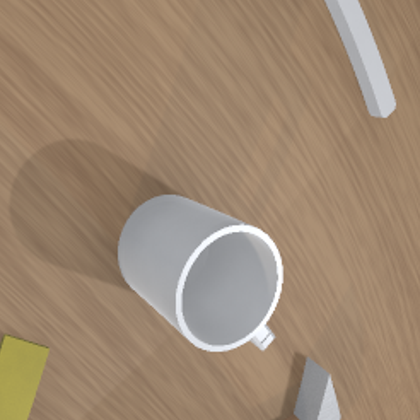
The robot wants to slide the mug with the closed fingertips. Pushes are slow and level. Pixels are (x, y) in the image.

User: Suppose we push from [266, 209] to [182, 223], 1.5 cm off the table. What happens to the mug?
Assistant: It slides, and turns counterclockwise by about 50° (seen from above).
